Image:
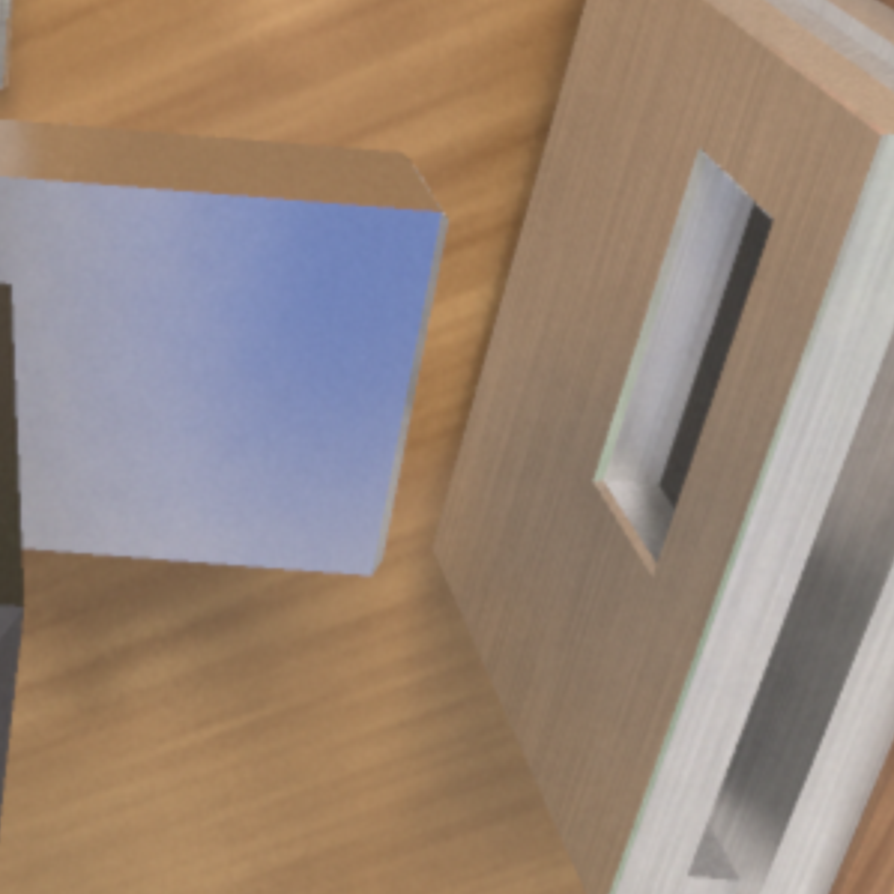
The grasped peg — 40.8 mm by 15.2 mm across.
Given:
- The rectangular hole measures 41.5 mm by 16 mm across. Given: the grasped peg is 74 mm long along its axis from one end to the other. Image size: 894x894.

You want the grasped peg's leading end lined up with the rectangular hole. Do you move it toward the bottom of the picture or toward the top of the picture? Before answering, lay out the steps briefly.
Tip at [399, 364], rectangular hole at [676, 361]
Gap along the axis ≈ 32.4 mm
Pushed straight in, it lands at [703, 396]
Its miss has a component of 32.1 px toward the bottom of the picture
Scale that way ≈ 9.55 px/mm
Offset = 32.1 / 9.55 = 3.4 mm
Final answer: up
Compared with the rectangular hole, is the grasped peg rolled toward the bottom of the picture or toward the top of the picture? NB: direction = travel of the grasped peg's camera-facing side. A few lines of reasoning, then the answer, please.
Across its tip, its midline runs from [369, 523] to [432, 193]
Matched to the rectangular hole, that would run from [367, 520] to [433, 195]
So it's rolled about 2° toward the top of the picture
Final answer: up
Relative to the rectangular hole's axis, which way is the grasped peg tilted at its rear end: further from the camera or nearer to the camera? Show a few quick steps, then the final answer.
If it were straight, the grasped peg would be seen about 71° from end-on
It's seen about 74° from end-on
Its rear end leans 74 - 71 = 3° further from the camera, so its tip points nearer to the camera
Final answer: further
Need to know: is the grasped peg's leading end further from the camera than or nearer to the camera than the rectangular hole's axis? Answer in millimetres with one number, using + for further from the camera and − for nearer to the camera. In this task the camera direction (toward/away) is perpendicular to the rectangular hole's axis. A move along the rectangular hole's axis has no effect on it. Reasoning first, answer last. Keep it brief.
Tip at [399, 364], rectangular hole at [676, 361]
Gap along the axis ≈ 32.4 mm
Pushed straight in, it lands at [703, 396]
Its miss has a component of 29.1 px nearer to the camera
Scale that way ≈ 4.79 px/mm
Offset = 29.1 / 4.79 = 6.1 mm
Final answer: -6.1
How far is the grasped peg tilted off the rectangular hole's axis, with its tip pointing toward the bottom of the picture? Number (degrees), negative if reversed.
-2
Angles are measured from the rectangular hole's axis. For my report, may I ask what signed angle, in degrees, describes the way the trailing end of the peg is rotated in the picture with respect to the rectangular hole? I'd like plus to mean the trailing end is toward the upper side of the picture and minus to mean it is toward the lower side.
-2°
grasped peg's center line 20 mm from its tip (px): [205, 348]
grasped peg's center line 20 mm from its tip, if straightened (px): [208, 343]
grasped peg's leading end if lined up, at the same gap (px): [382, 329]
